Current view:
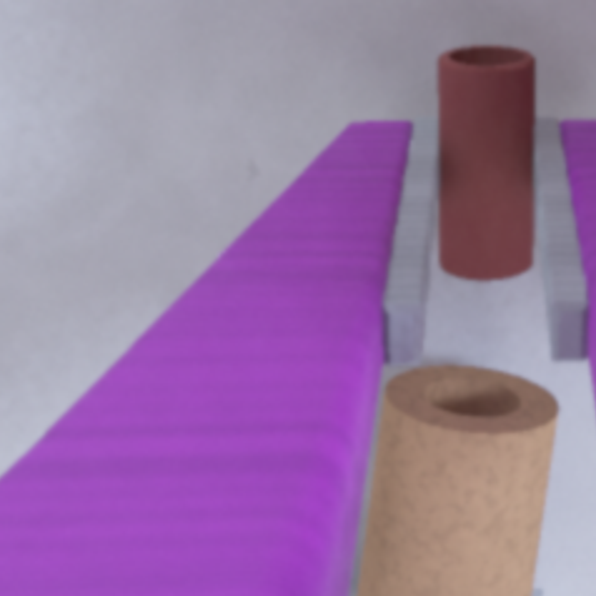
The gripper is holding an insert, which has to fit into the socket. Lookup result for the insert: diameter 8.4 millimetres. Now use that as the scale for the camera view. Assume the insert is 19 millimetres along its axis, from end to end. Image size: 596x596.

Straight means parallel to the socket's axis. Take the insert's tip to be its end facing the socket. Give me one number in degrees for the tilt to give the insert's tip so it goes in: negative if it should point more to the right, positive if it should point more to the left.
+7°
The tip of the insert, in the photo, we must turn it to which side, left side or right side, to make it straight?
left
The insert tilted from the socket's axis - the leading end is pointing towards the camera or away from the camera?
Away
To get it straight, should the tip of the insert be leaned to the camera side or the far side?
Lean it 7° to the camera side.
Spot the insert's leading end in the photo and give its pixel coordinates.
(486, 262)
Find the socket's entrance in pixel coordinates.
(472, 397)
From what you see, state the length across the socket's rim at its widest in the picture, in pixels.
98
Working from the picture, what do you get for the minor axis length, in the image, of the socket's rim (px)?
37
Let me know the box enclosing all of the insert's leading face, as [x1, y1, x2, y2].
[439, 244, 533, 281]
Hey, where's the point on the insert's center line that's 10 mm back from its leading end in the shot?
(486, 155)
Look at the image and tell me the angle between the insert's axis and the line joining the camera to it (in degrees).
67
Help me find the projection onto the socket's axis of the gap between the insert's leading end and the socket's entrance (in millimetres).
12
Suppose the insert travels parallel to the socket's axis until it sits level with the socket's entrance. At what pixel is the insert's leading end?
(468, 394)
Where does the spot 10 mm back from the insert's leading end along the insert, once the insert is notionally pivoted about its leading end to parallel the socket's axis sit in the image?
(501, 152)
